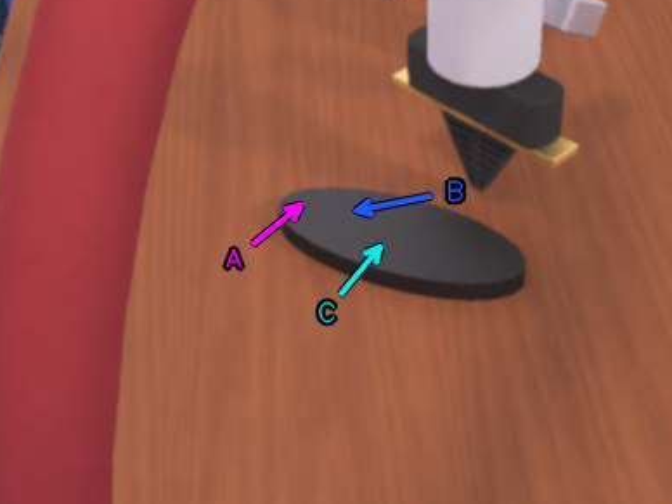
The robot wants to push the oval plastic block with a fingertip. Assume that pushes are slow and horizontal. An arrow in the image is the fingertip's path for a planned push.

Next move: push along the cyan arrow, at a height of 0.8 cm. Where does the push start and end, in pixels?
From [341, 293] to [380, 246]

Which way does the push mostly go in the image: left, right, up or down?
up

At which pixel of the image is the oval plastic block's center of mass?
[398, 241]

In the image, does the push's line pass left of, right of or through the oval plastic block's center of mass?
Left of it

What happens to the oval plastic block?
It slides, and turns clockwise by about 15° (seen from above).
